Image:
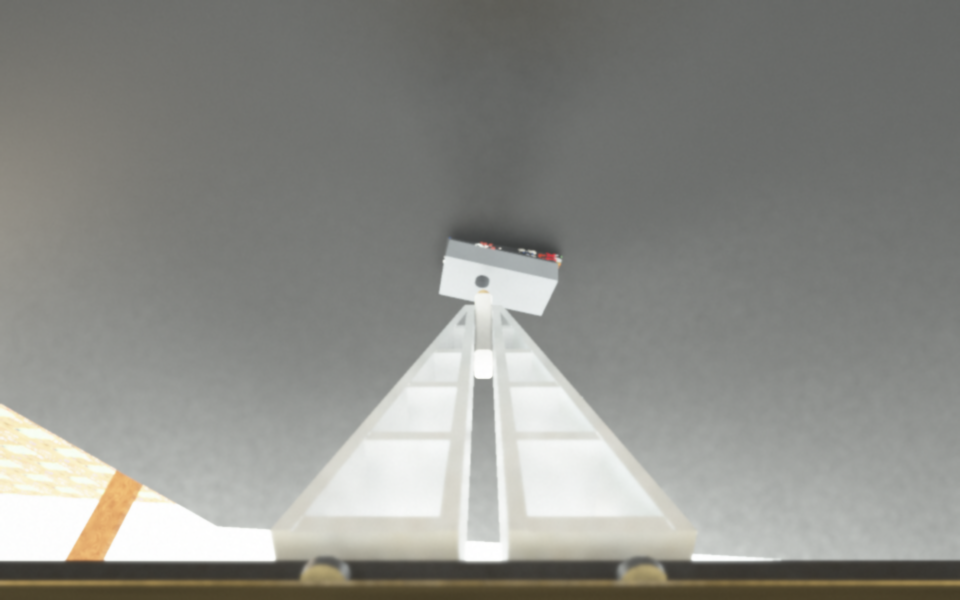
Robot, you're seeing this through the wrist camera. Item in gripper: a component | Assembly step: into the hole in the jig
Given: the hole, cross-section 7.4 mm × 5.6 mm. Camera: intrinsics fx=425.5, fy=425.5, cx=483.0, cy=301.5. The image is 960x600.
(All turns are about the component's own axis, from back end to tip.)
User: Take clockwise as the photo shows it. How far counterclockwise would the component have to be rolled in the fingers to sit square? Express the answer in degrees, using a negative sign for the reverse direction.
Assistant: 0
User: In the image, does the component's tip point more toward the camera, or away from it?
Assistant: Away
